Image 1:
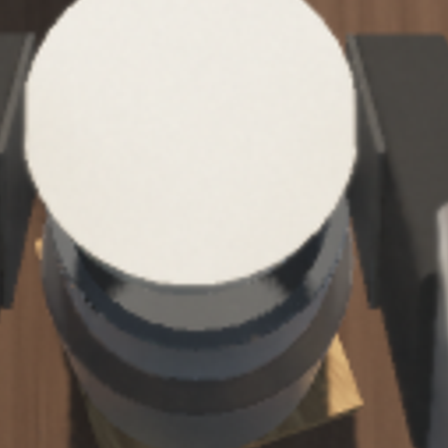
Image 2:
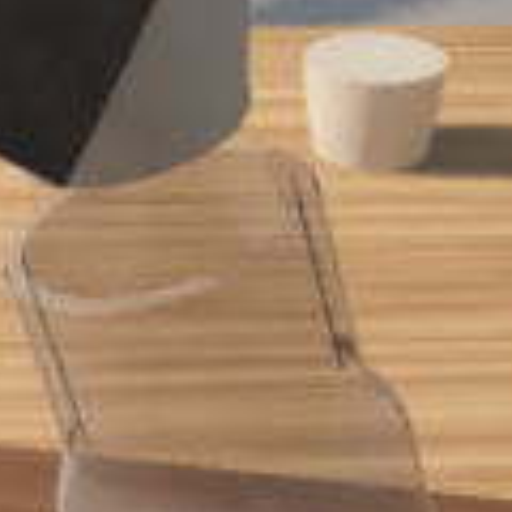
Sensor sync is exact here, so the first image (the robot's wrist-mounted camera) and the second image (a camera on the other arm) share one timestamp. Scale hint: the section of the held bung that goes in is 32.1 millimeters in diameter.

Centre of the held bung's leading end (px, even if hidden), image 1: (188, 173)
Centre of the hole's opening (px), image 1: (198, 196)
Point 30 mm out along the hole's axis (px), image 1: (199, 125)
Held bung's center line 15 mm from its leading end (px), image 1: (189, 139)
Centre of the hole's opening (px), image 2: (157, 220)
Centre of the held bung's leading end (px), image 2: (128, 129)
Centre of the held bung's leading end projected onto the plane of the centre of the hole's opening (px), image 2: (158, 225)
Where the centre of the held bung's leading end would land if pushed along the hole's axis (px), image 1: (188, 198)
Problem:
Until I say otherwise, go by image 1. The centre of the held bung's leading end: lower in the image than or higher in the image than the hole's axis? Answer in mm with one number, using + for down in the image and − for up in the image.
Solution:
+0.3
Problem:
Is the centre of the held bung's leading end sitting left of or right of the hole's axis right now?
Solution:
Left
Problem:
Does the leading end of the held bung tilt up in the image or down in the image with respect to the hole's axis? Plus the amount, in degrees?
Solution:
1° up
